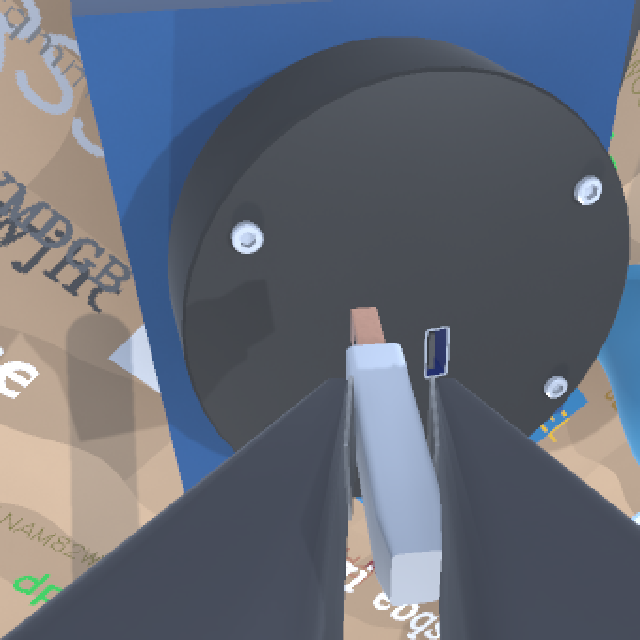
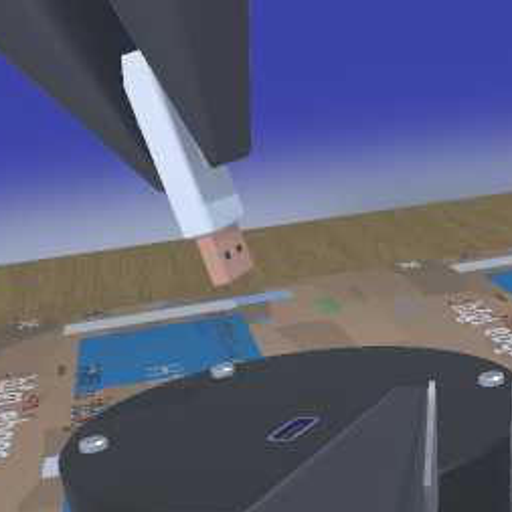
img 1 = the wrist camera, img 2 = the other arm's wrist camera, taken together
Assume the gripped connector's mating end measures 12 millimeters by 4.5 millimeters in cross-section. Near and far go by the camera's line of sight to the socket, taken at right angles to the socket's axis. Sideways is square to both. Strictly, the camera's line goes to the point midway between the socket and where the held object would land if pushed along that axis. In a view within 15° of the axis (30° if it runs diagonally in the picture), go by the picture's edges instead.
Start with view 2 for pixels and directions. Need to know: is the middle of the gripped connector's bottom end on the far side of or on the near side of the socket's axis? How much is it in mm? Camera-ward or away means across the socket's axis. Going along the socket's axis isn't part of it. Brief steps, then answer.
View 2: tip at [234, 276], socket at [293, 428]
View 1: tip at [363, 335], socket at [436, 353]
Let g be the gap along the axis, d the offset away from view 2's camera, and s the offset to the right in view 2
s ≈ -7.2 mm
In view 2 it looks 37.5 mm out along the axis: 0.94 g + 0.33 d = 37.5
In view 1 it looks -10.1 mm out along the axis: 0.63 g - 0.78 d - 0.03 s = -10.1
Solving: g = 27.5 mm, d = 35.4 mm
Final answer: far side, 35.4 mm
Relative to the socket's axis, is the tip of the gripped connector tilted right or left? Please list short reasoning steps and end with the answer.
Tip at [234, 276]
30 mm back along its center line: [186, 151]
If it were straight, that would be at [211, 145]
The difference has a component of 26.1 px left
At about 4.51 px/mm, that's 26.1 / 4.51 = 5.8 mm
Its back end leans asin(5.8 / 30) = 11° that way, so its tip points right
Final answer: right
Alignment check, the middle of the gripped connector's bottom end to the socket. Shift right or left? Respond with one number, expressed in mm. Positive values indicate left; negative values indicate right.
-7.2
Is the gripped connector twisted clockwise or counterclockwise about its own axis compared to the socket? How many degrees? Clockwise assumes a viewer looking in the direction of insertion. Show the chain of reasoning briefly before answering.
Across its tip, its midline runs from [226, 278] to [242, 275]
Matched to the socket, that would run from [226, 278] to [242, 275]
So it's rolled about 0°
Final answer: 0°
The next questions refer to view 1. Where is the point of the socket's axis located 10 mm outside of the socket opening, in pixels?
[453, 375]
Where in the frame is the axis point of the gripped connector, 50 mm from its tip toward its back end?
[413, 562]
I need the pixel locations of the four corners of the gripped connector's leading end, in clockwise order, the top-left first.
[350, 307], [376, 305], [376, 361], [351, 363]
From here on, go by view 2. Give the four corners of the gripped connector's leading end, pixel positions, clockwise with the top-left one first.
[213, 286], [239, 270], [255, 266], [229, 283]
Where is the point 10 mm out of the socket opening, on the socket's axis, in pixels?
[286, 385]
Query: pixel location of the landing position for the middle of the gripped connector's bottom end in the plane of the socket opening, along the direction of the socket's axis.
[254, 386]
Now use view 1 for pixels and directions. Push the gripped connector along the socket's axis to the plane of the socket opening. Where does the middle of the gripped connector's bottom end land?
[323, 268]
